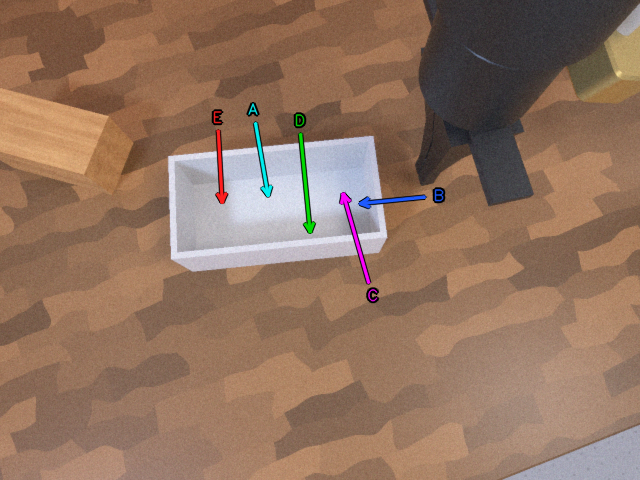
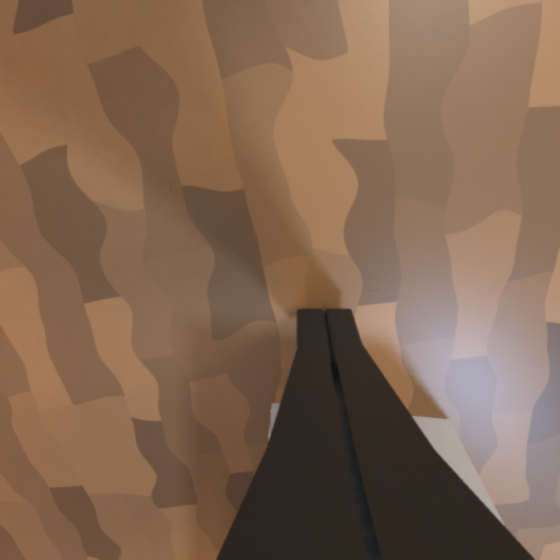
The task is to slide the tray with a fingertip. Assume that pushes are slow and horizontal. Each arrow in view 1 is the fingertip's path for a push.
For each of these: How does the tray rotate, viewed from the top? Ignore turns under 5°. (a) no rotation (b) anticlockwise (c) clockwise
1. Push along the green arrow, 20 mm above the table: c
